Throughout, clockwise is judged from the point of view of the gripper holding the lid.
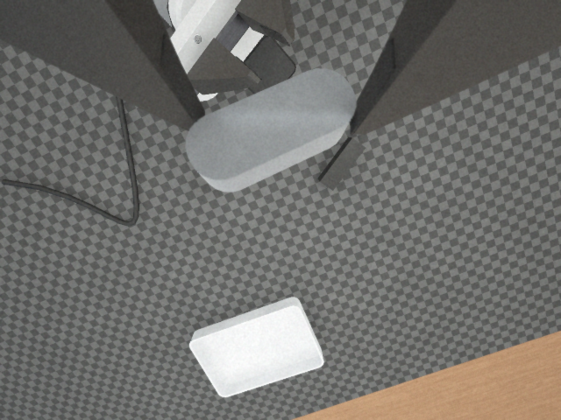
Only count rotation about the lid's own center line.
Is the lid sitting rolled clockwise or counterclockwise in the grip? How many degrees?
counterclockwise, 27°
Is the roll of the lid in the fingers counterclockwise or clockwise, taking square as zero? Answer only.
counterclockwise
